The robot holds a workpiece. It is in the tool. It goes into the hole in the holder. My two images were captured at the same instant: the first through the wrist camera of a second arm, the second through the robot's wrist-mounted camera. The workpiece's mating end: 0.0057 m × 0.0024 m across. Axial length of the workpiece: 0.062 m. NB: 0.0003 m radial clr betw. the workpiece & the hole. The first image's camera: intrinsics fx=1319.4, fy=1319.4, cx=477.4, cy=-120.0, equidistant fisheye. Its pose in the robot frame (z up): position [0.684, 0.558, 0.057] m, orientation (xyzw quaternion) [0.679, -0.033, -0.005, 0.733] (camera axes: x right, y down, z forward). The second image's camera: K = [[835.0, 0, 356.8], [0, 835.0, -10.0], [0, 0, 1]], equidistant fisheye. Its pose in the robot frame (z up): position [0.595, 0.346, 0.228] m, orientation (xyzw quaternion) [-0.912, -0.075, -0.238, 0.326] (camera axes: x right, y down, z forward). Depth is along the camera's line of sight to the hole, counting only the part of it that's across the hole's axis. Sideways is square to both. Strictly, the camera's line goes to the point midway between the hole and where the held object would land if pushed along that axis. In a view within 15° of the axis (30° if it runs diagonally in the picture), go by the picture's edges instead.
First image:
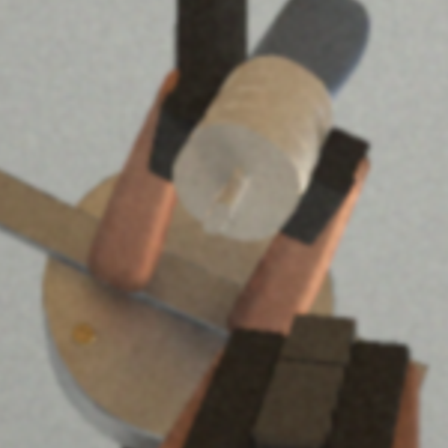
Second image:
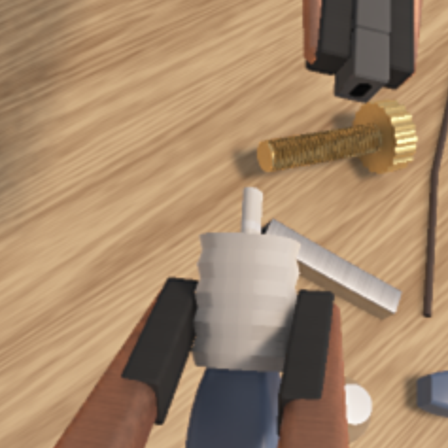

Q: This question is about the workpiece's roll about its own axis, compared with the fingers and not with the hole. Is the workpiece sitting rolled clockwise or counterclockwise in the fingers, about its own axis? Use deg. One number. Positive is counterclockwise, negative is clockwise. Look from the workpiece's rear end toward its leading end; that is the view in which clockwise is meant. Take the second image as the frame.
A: 9
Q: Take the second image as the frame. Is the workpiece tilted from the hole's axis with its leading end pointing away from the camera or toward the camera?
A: Toward
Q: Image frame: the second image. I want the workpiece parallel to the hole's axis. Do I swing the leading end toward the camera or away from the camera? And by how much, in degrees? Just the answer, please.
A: 8 deg away
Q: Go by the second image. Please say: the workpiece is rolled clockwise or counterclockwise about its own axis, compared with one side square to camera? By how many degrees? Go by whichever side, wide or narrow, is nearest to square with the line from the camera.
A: 17 deg counterclockwise
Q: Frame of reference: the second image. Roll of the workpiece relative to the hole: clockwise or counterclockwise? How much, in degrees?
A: 32 deg counterclockwise
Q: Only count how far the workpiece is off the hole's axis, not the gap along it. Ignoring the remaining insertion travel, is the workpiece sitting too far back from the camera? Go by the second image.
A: No.
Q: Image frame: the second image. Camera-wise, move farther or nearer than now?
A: Farther
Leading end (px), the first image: (216, 218)
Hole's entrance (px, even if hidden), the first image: (325, 353)
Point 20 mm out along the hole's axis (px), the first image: (350, 268)
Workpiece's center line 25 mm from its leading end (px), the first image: (268, 123)
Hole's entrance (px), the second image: (360, 90)
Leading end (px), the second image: (253, 190)
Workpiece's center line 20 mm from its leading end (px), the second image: (246, 308)
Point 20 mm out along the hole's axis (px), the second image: (356, 195)
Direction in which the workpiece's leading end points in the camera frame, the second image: [0.03, -0.90, 0.43]
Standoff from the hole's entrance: 0.0208 m
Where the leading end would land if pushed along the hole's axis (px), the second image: (263, 81)
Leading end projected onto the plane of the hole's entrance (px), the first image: (174, 299)
